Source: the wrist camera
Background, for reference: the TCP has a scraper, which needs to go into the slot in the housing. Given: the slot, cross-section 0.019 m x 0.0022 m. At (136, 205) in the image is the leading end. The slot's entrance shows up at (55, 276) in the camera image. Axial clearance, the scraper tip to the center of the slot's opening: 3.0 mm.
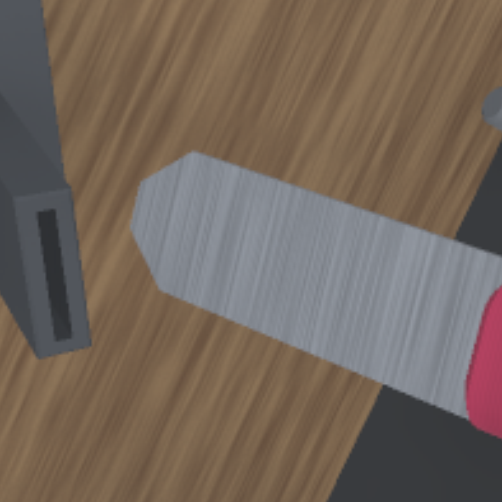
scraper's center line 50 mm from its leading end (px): (438, 320)
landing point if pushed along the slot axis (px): (129, 195)

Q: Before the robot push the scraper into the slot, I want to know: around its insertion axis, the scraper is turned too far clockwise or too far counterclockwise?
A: Too far clockwise

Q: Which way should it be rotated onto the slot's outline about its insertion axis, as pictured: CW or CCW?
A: CCW

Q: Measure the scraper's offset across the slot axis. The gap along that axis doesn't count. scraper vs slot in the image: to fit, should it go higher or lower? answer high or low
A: low

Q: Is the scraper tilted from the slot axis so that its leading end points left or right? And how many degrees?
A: left, 21°

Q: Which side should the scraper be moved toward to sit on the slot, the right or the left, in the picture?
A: left

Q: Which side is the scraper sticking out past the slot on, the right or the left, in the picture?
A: right

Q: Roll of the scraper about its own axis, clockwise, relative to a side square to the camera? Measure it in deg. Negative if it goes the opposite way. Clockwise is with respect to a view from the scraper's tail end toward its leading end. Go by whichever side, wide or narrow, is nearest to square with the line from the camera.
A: -13
